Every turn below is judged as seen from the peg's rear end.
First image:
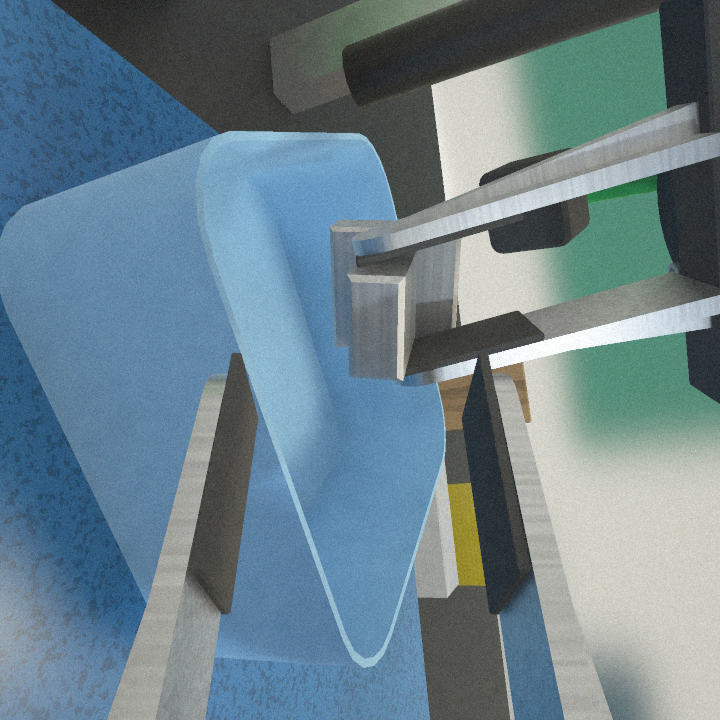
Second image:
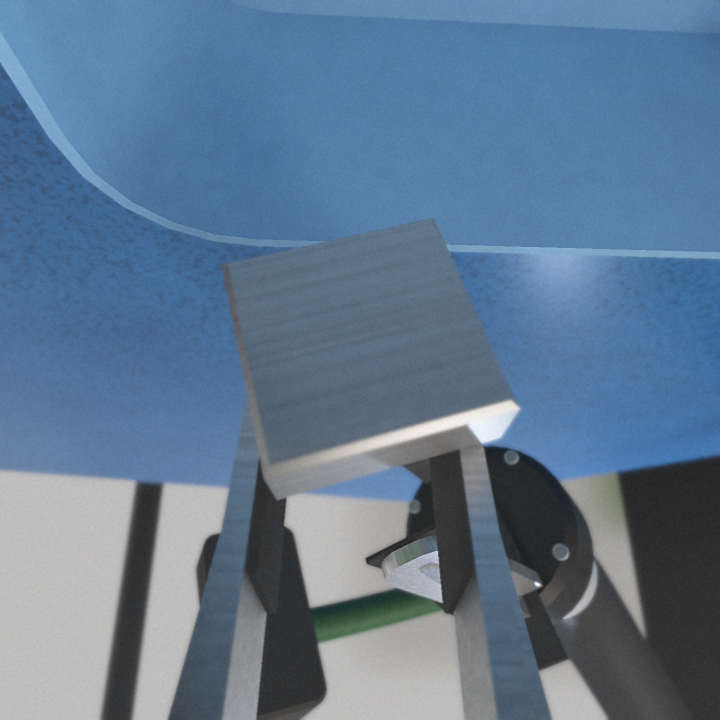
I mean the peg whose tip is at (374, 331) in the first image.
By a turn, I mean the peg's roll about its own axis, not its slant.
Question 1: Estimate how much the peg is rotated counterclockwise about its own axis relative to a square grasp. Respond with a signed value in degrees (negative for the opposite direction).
16
